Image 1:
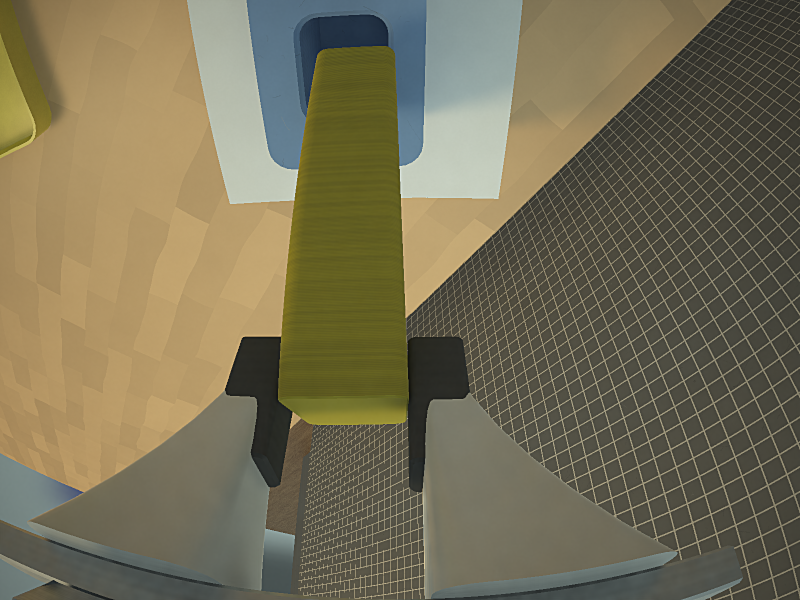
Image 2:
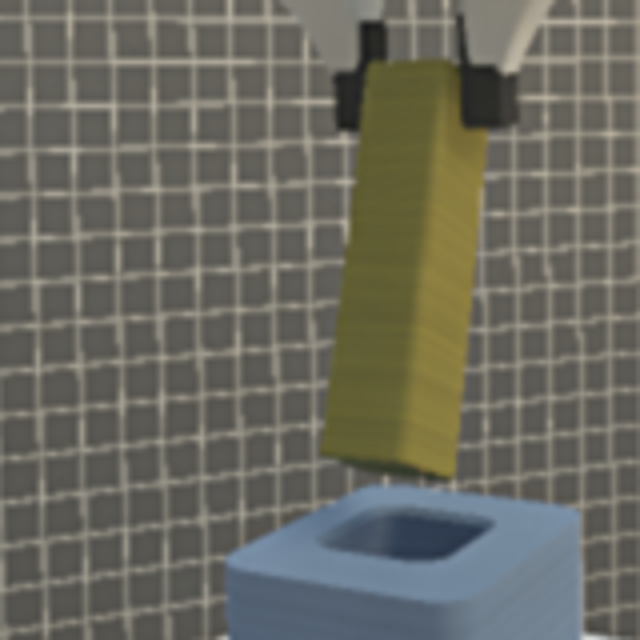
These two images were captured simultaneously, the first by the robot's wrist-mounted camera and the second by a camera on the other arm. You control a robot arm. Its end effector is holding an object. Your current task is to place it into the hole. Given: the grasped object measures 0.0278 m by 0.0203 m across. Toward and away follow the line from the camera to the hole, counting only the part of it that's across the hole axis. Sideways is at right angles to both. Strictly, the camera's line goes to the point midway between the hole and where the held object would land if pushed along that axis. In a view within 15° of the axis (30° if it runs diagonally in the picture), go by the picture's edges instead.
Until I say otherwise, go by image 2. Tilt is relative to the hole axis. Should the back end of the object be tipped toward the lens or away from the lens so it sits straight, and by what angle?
Toward the lens, 19°

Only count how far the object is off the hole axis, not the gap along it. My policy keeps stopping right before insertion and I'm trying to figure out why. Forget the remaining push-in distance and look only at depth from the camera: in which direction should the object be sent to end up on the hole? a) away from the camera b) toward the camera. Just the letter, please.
b

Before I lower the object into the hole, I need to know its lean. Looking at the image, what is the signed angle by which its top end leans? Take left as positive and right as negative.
-7°

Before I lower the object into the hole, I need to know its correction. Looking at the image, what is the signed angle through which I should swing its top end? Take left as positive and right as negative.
7°

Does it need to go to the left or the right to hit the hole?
right

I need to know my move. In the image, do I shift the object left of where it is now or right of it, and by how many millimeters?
Right of it, 3.6 mm

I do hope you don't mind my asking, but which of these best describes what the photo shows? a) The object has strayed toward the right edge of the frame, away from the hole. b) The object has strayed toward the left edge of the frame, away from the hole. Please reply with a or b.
b
